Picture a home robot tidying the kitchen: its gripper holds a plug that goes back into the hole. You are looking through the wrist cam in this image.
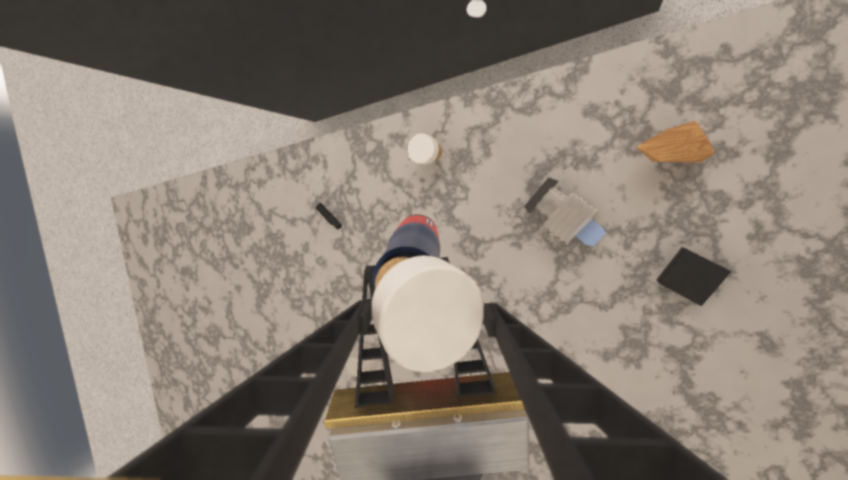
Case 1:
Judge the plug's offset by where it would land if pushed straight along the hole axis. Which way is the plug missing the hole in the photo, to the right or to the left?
It's missing it to the left.
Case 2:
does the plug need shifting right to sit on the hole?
yes
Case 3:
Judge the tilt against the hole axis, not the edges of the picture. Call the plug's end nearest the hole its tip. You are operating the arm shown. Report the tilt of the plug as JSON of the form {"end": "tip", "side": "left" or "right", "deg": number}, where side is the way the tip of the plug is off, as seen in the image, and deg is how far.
{"end": "tip", "side": "left", "deg": 19}
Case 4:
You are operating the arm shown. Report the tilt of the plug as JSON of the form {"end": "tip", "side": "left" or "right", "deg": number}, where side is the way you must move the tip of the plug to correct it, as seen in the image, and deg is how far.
{"end": "tip", "side": "right", "deg": 19}
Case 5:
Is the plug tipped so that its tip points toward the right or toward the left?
Its tip points toward the left.
